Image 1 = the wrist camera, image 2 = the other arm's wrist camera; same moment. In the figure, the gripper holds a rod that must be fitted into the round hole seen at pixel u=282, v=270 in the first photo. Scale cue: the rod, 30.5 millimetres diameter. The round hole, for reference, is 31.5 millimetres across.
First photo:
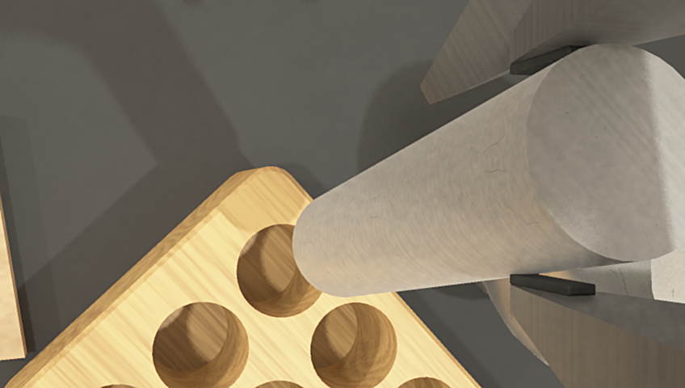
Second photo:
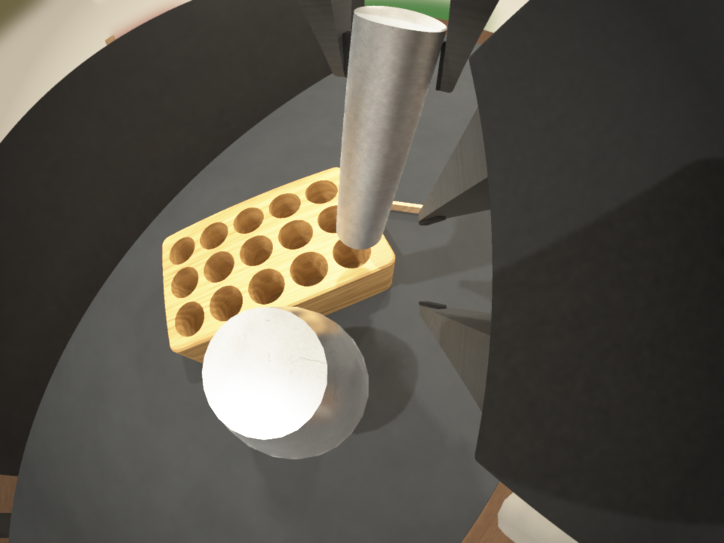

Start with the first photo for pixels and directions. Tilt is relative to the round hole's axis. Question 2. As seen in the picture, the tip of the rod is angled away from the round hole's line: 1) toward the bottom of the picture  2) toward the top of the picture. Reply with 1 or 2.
1

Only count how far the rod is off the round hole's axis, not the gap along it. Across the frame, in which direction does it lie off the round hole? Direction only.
right

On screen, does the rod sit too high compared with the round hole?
Yes
